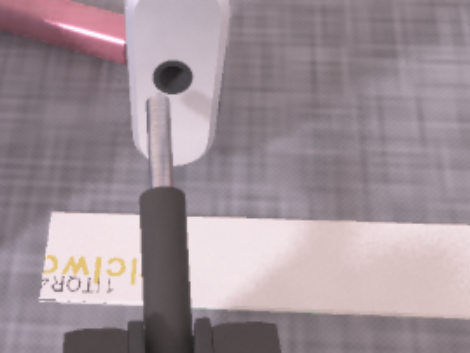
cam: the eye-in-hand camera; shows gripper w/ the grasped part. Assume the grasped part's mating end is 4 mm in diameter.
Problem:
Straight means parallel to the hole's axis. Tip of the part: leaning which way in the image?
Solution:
Left
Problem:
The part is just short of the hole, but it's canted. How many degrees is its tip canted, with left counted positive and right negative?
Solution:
+4.9°
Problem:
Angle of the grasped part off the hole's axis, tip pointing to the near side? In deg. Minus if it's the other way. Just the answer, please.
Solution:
8.8
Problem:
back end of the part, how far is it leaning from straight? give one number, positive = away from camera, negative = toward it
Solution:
+8.8°
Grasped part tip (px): (157, 99)
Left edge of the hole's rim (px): (158, 77)
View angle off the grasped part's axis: 52.3 degrees
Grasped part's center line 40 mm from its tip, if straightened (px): (146, 315)
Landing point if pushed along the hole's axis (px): (158, 78)
